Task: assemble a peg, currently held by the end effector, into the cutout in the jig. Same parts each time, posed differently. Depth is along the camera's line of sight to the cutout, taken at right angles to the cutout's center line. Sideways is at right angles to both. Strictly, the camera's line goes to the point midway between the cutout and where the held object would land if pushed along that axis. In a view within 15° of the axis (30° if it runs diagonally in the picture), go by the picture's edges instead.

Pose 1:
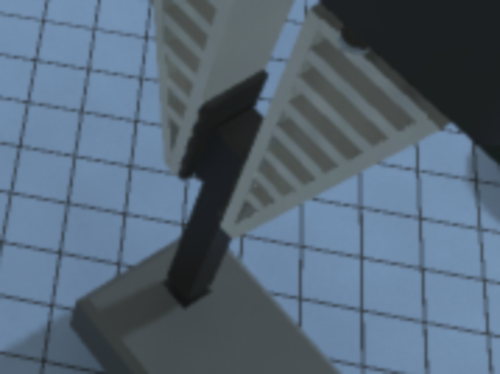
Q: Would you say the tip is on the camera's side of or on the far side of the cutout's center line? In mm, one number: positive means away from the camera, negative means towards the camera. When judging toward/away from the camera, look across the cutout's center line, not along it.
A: 0.0

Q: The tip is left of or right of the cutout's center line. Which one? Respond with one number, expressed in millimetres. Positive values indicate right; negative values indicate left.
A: 0.0

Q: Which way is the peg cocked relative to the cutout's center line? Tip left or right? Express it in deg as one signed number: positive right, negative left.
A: 0.0

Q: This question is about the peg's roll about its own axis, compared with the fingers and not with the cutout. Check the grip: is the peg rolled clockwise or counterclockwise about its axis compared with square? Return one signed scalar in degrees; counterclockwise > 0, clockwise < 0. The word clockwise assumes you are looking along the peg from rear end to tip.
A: 0.0

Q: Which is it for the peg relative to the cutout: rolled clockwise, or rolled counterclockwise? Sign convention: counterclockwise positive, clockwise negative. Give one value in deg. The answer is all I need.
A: 0.0
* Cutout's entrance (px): (186, 286)
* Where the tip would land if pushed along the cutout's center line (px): (186, 286)

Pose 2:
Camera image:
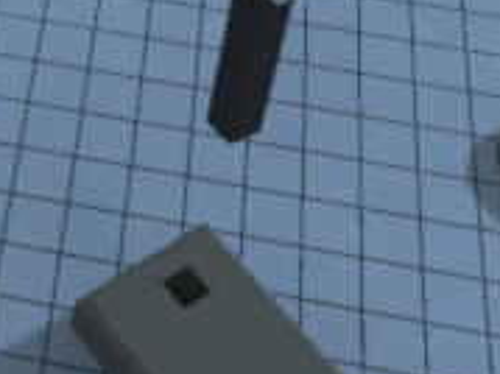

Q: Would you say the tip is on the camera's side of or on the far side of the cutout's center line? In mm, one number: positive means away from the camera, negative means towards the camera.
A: 0.3

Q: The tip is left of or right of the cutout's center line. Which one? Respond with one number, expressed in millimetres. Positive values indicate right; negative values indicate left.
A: -3.4

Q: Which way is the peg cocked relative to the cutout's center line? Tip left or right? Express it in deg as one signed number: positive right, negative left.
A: 6.4

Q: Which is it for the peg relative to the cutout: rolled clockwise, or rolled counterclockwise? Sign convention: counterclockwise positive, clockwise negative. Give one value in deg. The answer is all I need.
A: -4.4
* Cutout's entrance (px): (186, 286)
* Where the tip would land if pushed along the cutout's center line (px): (172, 279)
